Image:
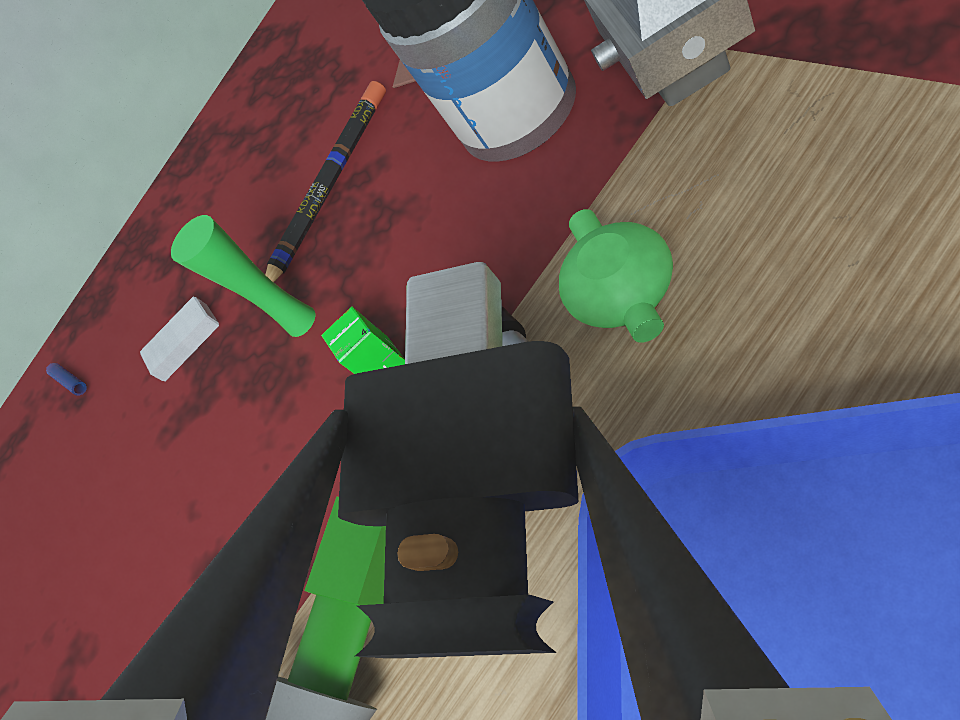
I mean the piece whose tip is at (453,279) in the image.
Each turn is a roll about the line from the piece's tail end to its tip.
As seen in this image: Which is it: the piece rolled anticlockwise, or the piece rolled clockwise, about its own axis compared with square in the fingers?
Anticlockwise
